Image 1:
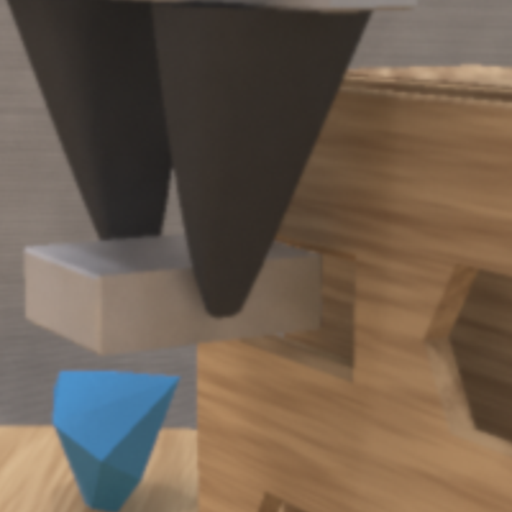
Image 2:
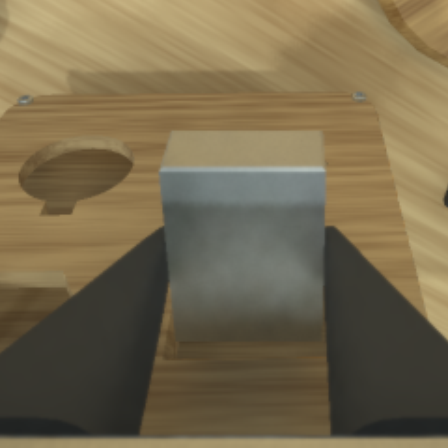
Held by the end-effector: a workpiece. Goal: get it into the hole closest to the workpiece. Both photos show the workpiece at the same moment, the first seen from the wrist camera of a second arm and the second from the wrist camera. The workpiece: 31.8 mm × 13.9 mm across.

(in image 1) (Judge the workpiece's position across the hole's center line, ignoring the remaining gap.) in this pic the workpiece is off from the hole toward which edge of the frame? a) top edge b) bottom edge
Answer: a
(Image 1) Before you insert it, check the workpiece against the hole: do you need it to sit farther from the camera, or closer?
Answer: Farther
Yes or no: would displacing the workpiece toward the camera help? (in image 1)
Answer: No
